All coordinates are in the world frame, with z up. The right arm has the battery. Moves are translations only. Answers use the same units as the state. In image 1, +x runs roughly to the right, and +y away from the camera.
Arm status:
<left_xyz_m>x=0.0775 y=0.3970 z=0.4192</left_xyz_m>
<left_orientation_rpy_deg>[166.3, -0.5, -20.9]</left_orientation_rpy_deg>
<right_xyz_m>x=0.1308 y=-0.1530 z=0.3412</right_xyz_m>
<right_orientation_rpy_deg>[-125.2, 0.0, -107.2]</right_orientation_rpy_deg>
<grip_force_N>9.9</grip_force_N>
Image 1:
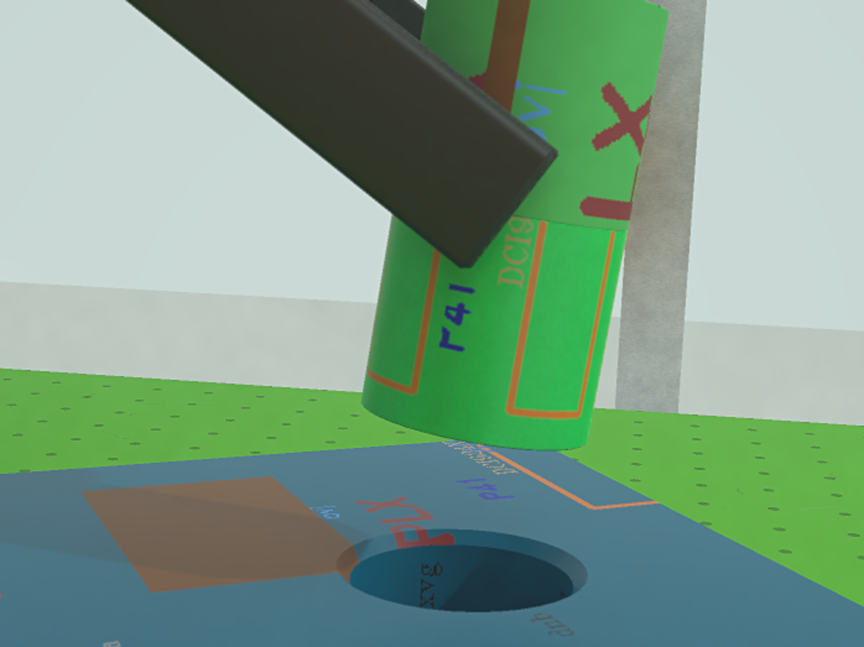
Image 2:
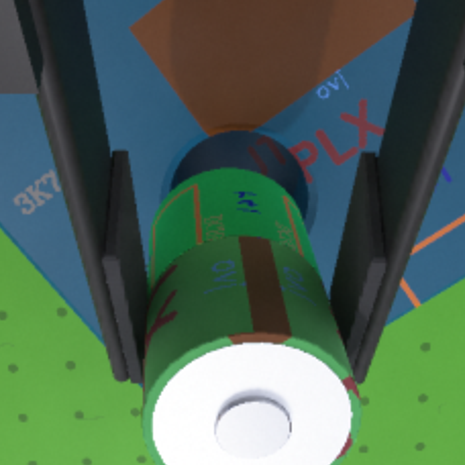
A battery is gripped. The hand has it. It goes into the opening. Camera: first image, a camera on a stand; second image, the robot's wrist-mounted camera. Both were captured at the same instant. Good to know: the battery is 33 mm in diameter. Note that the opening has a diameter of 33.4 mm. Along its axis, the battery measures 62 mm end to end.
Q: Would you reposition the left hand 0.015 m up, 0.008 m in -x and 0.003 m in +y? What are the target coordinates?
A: x=0.0695 y=0.4000 z=0.4342
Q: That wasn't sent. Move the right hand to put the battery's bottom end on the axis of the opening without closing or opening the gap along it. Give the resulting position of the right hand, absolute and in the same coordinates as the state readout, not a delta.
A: x=0.1303 y=-0.1500 z=0.3412
